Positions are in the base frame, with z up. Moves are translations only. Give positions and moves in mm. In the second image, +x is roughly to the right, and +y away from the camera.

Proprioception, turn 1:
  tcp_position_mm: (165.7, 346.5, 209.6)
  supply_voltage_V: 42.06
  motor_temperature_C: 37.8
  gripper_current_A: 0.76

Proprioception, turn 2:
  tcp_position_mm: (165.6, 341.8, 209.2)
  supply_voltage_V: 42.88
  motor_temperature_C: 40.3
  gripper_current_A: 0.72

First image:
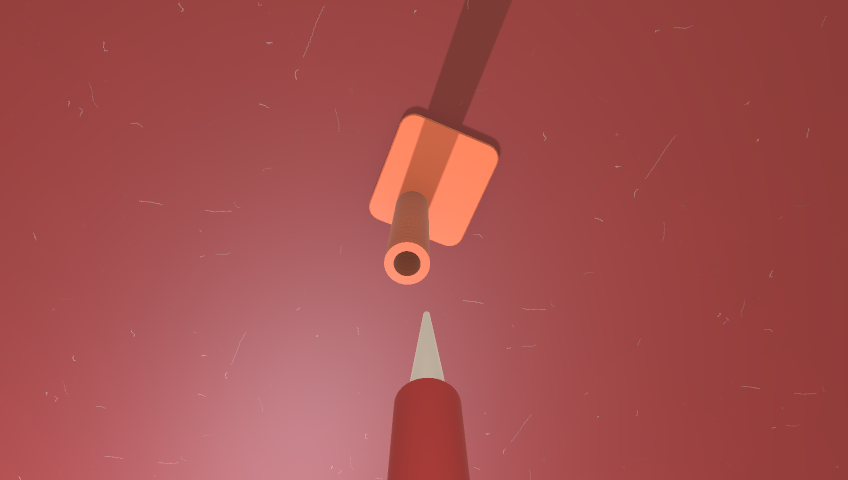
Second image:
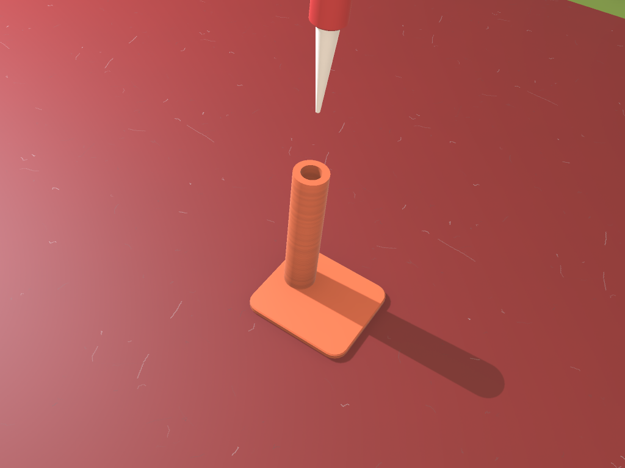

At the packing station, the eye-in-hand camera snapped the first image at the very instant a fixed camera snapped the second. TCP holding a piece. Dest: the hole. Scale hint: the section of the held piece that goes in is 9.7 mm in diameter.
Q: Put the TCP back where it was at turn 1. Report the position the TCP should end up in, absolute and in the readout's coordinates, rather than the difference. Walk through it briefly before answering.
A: Now at (165.6, 341.8, 209.2)
Move by (0.1, 4.7, 0.4)
x: 165.6 + 0.1 = 165.7
y: 341.8 + 4.7 = 346.5
z: 209.2 + 0.4 = 209.6
=> (165.7, 346.5, 209.6)
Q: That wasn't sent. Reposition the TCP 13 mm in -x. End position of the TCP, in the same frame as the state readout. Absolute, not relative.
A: (152.6, 341.8, 209.2)
